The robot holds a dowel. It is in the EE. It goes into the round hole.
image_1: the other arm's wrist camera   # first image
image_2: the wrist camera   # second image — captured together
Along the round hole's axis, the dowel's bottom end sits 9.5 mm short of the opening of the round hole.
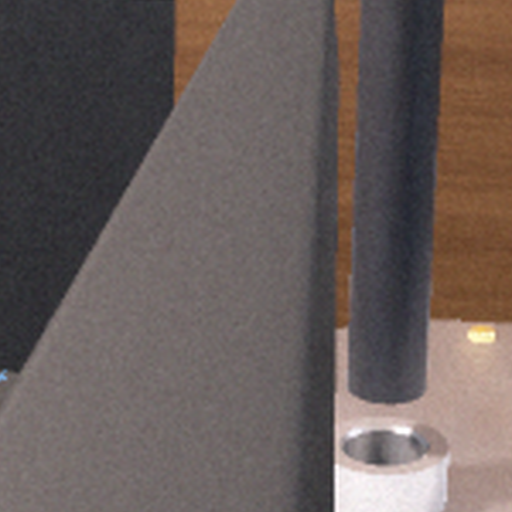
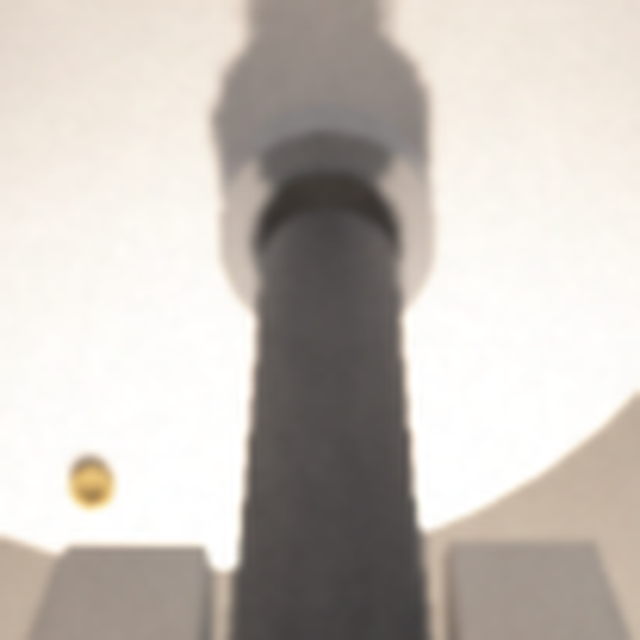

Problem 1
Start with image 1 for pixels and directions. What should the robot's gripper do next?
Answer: It's lined up and straight, so push it straight in.
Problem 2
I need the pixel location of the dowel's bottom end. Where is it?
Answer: [386, 387]
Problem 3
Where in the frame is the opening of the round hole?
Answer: [384, 445]
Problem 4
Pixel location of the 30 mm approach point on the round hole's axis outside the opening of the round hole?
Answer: [391, 258]
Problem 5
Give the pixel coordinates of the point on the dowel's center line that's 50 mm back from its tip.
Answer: [400, 65]
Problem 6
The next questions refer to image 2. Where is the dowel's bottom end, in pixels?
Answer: [329, 279]
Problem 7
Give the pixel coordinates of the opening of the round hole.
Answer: [327, 242]
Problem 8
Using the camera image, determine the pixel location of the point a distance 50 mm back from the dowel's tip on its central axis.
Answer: [329, 540]
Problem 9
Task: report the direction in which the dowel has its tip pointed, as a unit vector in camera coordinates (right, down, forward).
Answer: [0.00, -0.52, 0.85]
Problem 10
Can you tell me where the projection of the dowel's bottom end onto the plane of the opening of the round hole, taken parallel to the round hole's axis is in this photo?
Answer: [329, 243]
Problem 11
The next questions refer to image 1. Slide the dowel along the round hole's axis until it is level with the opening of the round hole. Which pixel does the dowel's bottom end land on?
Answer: [384, 445]
